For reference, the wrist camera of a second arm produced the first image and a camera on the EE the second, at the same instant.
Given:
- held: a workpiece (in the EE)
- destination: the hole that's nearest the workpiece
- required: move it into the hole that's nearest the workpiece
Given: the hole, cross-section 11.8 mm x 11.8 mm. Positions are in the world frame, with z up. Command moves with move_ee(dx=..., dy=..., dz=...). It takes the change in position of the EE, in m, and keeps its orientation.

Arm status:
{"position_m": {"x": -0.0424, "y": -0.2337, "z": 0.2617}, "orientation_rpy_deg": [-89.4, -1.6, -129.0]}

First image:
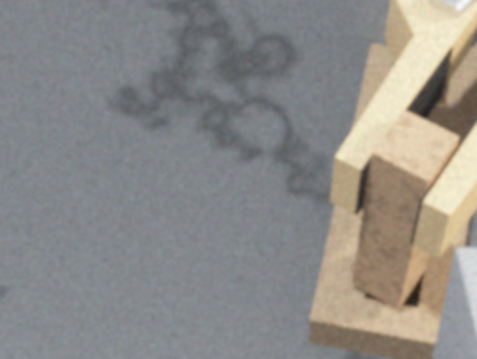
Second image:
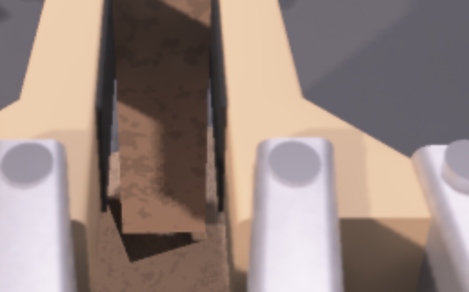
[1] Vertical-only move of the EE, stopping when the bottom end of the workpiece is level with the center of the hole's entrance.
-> move_ee(dx=0.0000, dy=0.0000, dz=-0.0024)
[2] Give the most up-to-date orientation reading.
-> [-89.4, -1.6, -129.0]
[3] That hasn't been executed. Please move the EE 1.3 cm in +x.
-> move_ee(dx=0.0130, dy=0.0000, dz=0.0000)
